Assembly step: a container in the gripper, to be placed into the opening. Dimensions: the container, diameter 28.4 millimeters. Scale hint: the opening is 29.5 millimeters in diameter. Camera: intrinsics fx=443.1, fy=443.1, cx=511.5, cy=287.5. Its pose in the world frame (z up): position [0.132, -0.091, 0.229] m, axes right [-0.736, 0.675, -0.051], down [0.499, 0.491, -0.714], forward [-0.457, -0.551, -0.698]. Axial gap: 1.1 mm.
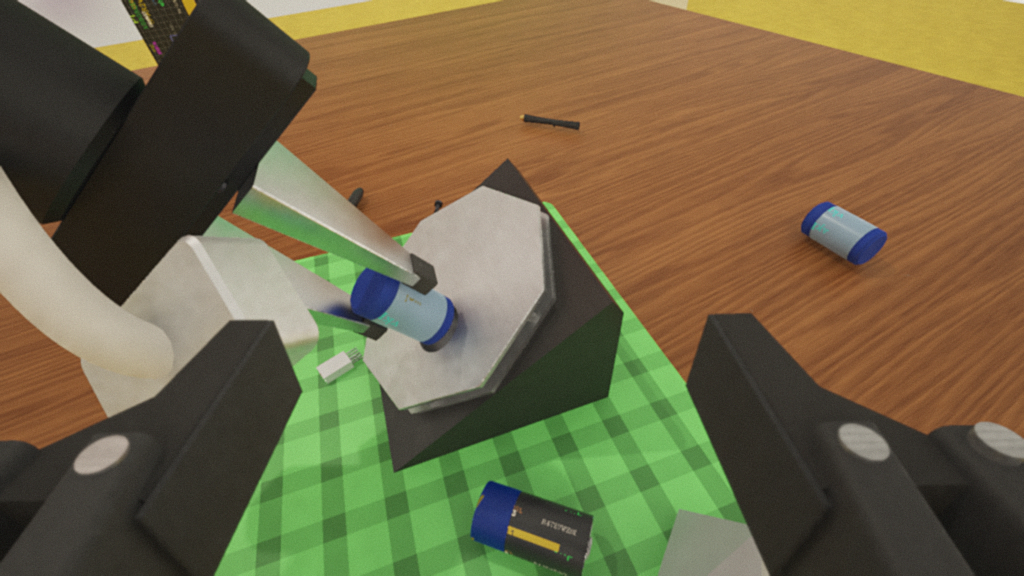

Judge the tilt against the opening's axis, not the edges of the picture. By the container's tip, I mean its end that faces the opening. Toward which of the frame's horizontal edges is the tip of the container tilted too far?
Toward the top edge
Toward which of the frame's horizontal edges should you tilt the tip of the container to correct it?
Toward the bottom edge
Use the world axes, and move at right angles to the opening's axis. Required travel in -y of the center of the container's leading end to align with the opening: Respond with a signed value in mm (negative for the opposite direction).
-1
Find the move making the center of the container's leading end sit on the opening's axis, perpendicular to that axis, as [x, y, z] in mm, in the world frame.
[2.3, 1.3, -1.1]
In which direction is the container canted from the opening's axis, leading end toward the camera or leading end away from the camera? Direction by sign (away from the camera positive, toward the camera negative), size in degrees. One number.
-3
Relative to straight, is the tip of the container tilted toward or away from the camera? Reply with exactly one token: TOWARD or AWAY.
TOWARD
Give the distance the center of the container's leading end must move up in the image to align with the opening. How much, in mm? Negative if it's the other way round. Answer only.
-3
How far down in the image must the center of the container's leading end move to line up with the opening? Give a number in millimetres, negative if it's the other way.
+3
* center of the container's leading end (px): (438, 321)
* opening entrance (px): (438, 327)
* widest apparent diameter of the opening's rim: 54 px
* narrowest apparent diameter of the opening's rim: 33 px
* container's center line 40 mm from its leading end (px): (378, 291)
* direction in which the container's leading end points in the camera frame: [0.63, 0.42, 0.65]
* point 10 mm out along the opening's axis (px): (425, 320)
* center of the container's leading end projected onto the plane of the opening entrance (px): (439, 322)
